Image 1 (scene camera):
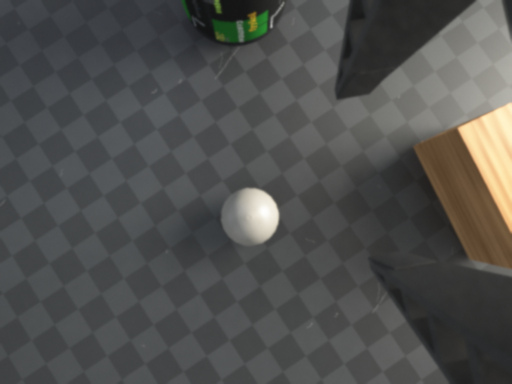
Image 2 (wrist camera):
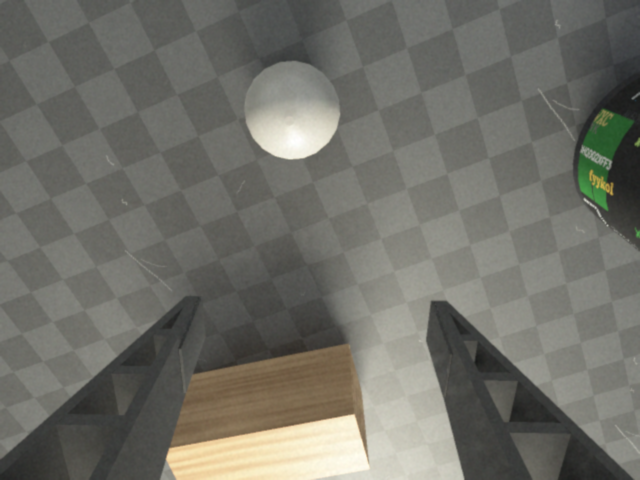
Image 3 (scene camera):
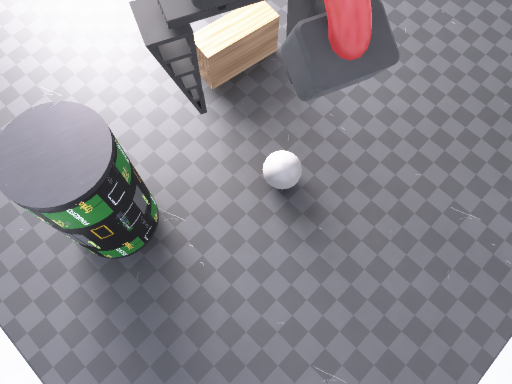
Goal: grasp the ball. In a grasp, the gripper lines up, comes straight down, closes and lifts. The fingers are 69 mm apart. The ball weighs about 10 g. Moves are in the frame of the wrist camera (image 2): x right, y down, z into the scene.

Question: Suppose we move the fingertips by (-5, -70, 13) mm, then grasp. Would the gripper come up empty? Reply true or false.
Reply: false
